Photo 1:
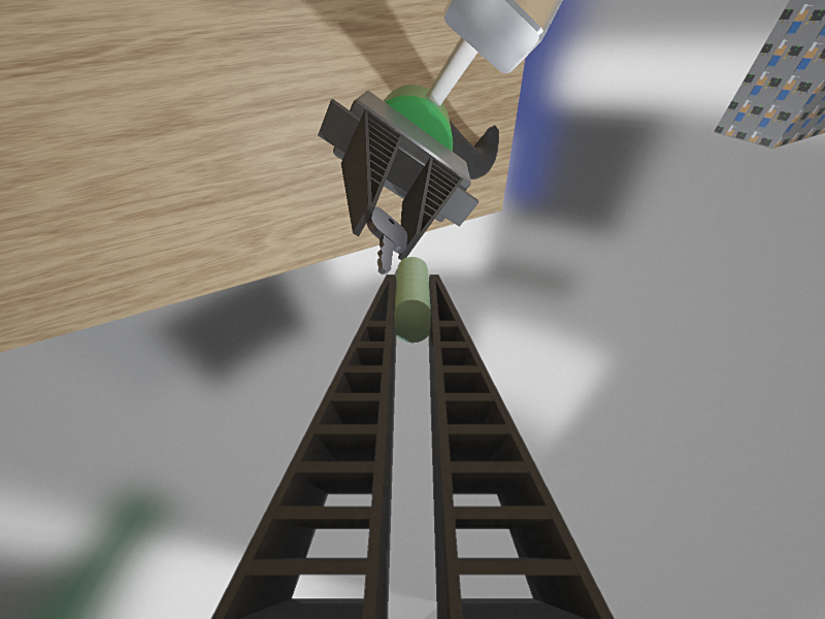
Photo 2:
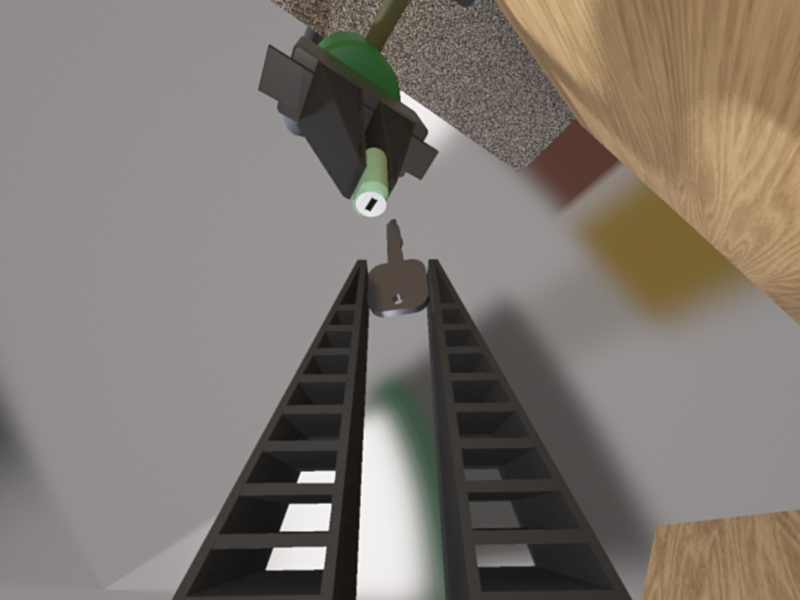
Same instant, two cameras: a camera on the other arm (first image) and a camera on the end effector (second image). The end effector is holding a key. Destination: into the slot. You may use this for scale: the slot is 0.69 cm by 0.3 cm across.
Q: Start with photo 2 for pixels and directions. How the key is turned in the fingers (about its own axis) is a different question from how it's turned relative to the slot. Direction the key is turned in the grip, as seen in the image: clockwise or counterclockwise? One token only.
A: counterclockwise

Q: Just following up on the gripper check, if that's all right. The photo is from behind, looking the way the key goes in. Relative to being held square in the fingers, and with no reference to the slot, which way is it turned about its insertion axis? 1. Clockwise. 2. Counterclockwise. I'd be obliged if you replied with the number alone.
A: 2

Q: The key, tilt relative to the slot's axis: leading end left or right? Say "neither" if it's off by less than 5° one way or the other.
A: neither

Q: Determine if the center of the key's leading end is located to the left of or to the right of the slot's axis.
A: Right

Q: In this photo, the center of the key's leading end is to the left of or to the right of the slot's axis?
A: Right

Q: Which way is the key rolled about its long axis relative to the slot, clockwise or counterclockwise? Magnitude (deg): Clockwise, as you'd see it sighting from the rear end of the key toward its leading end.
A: 47° clockwise

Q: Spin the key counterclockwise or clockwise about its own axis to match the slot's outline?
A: Counterclockwise

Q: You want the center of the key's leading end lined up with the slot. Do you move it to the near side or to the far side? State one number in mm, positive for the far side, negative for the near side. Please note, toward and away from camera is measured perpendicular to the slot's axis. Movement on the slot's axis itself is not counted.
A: -6

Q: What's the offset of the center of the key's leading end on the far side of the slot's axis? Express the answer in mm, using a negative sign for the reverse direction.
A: +6

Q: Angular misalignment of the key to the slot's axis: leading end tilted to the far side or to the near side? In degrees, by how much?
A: 1° to the far side

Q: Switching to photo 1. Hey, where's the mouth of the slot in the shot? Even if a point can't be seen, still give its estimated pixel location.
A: x=410, y=276

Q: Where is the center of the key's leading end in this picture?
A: x=382, y=271

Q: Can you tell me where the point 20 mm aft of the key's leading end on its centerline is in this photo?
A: x=385, y=246

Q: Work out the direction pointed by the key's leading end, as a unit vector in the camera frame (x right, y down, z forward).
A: [-0.01, 0.65, -0.76]

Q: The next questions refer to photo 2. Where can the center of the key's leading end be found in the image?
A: x=394, y=221

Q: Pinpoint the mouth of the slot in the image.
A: x=371, y=204

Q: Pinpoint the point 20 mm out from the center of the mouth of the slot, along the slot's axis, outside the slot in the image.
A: x=371, y=238

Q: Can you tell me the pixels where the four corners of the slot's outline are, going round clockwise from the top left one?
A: x=371, y=197, x=378, y=200, x=370, y=211, x=364, y=209

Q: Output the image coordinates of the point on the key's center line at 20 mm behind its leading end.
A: x=396, y=255

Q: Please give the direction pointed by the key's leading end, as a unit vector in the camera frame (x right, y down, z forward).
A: [-0.05, -0.82, 0.58]

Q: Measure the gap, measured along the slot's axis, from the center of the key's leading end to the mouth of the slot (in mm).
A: 4

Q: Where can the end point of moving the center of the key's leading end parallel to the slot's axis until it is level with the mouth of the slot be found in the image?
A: x=393, y=215

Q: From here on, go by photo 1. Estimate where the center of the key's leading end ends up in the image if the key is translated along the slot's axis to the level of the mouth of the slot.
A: x=381, y=276
